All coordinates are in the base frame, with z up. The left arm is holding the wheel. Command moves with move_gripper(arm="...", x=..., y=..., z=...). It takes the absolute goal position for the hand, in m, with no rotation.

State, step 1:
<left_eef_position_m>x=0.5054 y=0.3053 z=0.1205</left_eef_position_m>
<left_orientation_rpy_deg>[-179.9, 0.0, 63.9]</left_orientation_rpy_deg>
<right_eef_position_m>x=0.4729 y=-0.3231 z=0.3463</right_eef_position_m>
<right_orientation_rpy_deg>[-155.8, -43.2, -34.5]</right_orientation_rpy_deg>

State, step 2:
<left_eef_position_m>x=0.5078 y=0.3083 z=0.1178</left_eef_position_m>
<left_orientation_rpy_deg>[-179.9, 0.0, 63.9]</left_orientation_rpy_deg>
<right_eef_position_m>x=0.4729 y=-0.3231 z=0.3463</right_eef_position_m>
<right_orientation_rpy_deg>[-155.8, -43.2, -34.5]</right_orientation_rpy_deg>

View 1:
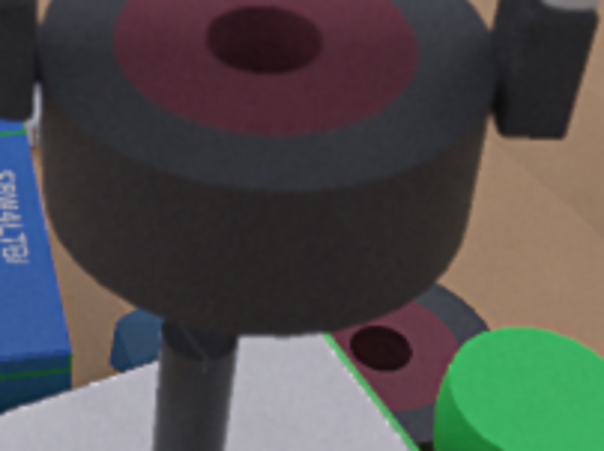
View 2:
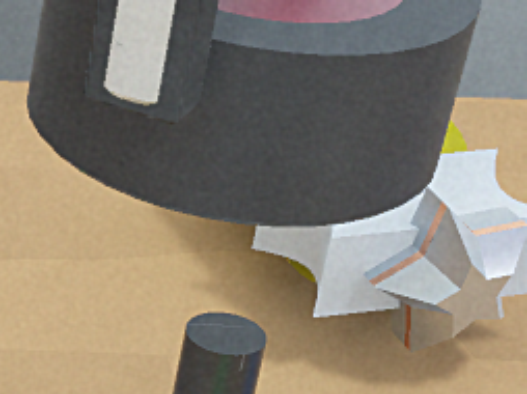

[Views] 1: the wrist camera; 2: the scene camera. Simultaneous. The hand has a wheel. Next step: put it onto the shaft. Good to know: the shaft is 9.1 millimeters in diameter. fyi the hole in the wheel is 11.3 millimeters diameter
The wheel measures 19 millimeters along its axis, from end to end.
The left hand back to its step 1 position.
move_gripper(arm="left", x=0.5054, y=0.3053, z=0.1205)

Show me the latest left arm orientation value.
[-179.9, 0.0, 63.9]
